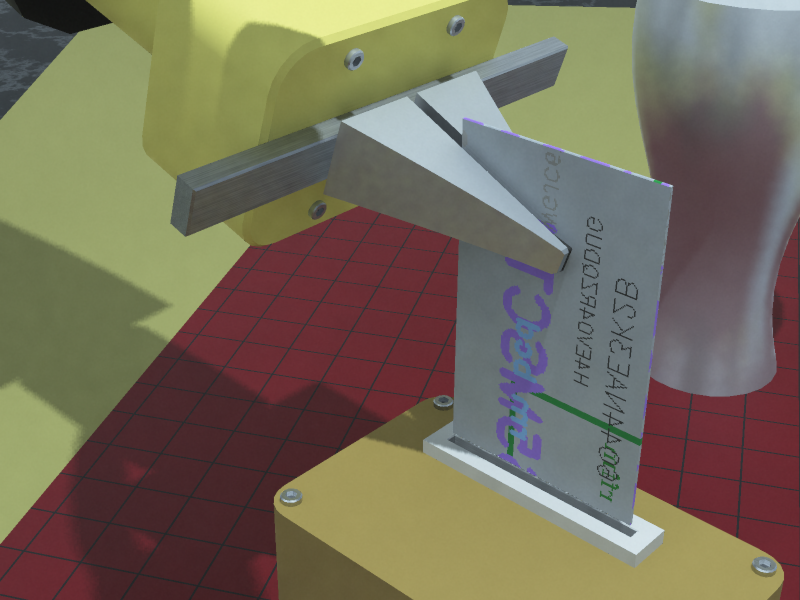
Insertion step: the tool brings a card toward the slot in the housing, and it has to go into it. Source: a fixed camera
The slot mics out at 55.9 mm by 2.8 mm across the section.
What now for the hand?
It's lined up and straight, so slide it straight in.
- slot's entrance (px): (537, 482)
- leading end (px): (537, 476)
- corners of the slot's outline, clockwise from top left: (448, 439), (455, 434), (637, 530), (630, 536)
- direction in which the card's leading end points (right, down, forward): [-0.01, 0.87, 0.49]
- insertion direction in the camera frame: [-0.01, 0.87, 0.49]
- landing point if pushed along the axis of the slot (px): (537, 483)
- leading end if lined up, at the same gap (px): (538, 476)
